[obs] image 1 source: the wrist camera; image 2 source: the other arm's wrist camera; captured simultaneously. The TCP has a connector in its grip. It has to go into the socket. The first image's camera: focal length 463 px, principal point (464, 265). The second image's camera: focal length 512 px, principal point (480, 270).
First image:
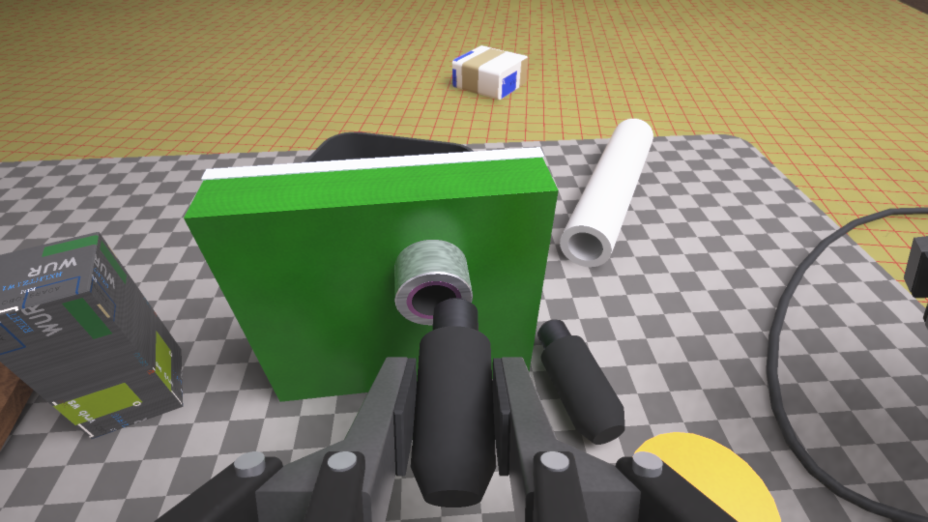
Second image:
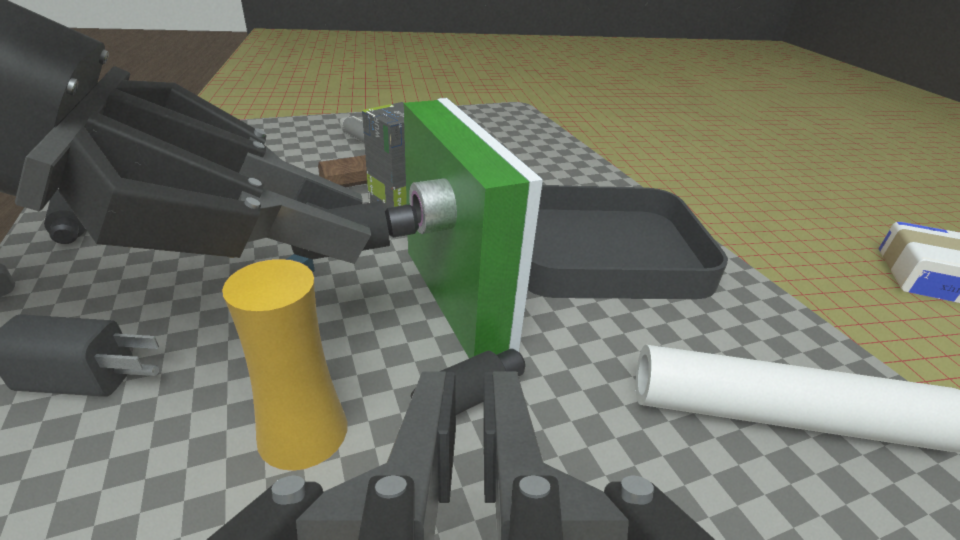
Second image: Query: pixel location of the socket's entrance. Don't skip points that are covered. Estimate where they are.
(416, 208)
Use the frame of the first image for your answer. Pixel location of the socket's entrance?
(434, 300)
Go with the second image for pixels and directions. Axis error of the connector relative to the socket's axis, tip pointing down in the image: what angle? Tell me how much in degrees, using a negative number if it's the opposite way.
0
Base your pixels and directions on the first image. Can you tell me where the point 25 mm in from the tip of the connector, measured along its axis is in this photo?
(454, 381)
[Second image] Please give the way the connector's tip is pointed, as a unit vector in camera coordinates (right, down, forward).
[0.96, -0.19, 0.22]
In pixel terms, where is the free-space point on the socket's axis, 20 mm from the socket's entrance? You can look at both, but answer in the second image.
(374, 215)
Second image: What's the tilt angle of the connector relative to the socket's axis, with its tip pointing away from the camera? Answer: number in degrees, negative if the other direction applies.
-8
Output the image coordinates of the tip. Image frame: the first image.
(455, 307)
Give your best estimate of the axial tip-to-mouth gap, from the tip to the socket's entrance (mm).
2 mm
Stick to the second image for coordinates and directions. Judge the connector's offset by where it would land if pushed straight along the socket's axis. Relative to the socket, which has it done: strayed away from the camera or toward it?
toward
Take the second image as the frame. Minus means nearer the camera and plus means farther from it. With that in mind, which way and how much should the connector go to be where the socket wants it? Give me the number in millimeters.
+5 mm
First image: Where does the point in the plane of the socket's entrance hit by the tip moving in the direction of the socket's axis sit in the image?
(454, 301)
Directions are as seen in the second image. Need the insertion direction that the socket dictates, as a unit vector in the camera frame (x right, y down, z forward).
[0.91, -0.19, 0.36]
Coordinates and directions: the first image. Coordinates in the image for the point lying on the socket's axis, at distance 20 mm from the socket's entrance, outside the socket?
(439, 354)
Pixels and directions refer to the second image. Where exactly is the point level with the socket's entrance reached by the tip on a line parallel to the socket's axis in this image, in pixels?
(421, 217)
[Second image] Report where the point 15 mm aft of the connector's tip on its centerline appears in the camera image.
(383, 224)
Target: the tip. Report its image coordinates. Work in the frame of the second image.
(416, 218)
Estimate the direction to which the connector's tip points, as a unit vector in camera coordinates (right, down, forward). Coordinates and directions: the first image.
[0.00, -0.74, 0.67]
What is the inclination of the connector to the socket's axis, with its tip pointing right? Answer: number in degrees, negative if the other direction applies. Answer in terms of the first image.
+7
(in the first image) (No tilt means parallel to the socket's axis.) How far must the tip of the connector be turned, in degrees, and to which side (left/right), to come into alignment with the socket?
7 degrees, left
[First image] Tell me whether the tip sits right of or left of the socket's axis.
right
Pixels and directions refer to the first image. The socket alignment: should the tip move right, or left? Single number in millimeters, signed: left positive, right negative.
+6
